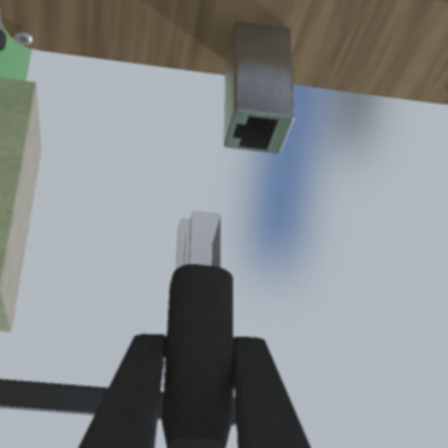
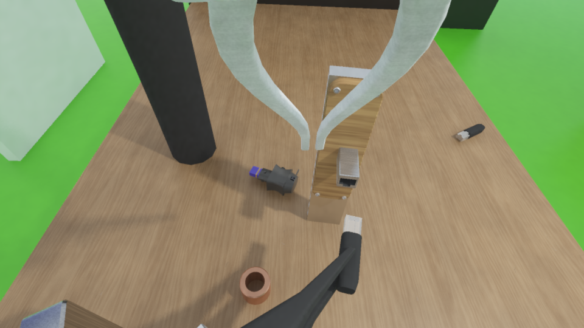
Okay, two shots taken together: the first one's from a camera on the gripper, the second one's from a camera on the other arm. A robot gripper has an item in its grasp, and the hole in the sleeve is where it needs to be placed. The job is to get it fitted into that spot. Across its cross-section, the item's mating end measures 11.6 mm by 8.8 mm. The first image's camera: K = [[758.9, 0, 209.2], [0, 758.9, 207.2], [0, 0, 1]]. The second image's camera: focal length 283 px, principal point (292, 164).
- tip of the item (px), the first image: (202, 226)
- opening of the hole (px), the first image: (258, 133)
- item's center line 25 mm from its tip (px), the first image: (199, 321)
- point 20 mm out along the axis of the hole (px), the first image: (258, 202)
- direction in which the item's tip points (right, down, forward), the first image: [0.01, -0.78, 0.63]
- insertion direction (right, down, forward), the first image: [0.03, -0.84, 0.54]
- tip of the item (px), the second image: (353, 218)
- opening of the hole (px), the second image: (347, 181)
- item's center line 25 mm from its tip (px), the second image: (350, 249)
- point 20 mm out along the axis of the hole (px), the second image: (348, 203)
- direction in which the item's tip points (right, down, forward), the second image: [0.23, -0.73, 0.64]
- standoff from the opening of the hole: 24.3 mm
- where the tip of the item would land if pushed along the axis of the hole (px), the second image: (352, 191)
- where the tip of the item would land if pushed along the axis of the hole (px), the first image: (205, 142)
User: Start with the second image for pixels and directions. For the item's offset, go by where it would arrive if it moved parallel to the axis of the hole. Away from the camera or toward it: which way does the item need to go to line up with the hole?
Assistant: toward
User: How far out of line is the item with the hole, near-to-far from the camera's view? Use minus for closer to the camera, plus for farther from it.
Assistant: +12.9 mm
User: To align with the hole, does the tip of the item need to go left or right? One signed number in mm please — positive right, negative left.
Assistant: -3.5
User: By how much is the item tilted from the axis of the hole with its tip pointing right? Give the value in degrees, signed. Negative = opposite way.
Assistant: 6
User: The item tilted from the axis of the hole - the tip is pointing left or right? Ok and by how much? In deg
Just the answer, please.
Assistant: 6 deg right
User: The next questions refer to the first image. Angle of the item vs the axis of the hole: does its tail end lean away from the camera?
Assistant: no
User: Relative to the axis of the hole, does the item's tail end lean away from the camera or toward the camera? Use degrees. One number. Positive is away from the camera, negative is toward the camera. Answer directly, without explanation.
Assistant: -6
